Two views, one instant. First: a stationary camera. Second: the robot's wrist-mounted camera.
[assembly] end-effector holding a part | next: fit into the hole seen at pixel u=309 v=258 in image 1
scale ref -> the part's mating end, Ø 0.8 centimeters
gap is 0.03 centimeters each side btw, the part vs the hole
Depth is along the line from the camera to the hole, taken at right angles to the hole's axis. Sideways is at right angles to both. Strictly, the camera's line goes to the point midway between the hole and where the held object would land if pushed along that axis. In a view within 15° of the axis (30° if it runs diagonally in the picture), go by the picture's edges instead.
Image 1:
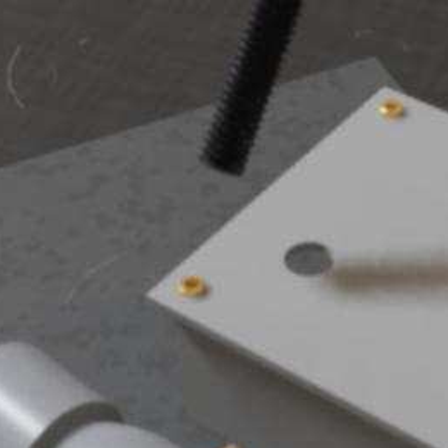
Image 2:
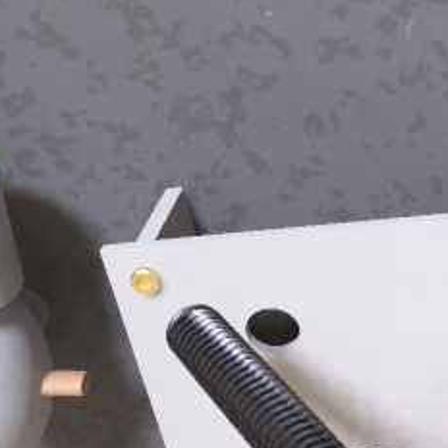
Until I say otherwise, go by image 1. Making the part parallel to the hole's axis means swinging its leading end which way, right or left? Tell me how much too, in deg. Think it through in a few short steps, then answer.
Leading end at (220, 167)
20 mm back along its center line: (263, 45)
If it were straight, that would be at (210, 59)
The difference has a component of 53.7 px right
At about 6.59 px/mm, that's 53.7 / 6.59 = 8.1 mm
Its back end leans asin(8.1 / 20) = 24° that way, so its leading end points left
Answer: Right, 24°
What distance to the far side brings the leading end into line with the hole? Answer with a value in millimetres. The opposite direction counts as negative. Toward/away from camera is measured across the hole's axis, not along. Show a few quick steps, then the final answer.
Image 1: leading end at (220, 167), hole at (309, 258)
Image 2: leading end at (193, 329), hole at (272, 331)
Let g be the gap along the axis, d the offset away from image 1's camera, and s the offset to the right in image 1
s ≈ -13.5 mm
In image 1 it looks 14.9 mm out along the axis: 0.74 g + 0.67 d + 0.03 s = 14.9
In image 2 it looks 2.1 mm out along the axis: 0.57 g - 0.72 d + 0.38 s = 2.1
Solving: g = 17.3 mm, d = 3.7 mm
Answer: -3.7
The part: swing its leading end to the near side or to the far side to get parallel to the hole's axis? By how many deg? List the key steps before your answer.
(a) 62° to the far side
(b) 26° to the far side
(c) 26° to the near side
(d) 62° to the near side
If it were straight, the part would be seen about 52° from end-on
It's seen about 78° from end-on
Its back end leans 78 - 52 = 26° to the far side, so its leading end points to the near side
Answer: b
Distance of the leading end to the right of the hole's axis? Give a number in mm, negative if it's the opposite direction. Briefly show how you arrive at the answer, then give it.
Leading end at (220, 167), hole at (309, 258)
Gap along the axis ≈ 17.2 mm
Pushed straight in, it lands at (228, 249)
Its miss has a component of 79.8 px left
Scale that way ≈ 5.9 px/mm
Offset = 79.8 / 5.9 = 13.5 mm
Answer: -13.5
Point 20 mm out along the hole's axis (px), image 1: (305, 162)
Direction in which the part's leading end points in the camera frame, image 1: [-0.35, 0.84, 0.41]
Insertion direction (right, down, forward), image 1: [0.04, 0.61, 0.79]
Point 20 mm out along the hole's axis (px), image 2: (253, 411)
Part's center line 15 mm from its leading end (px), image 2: (242, 384)
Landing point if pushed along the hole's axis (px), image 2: (217, 265)
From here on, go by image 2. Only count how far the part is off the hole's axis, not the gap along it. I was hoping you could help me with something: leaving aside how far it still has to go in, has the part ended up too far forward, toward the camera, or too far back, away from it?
forward
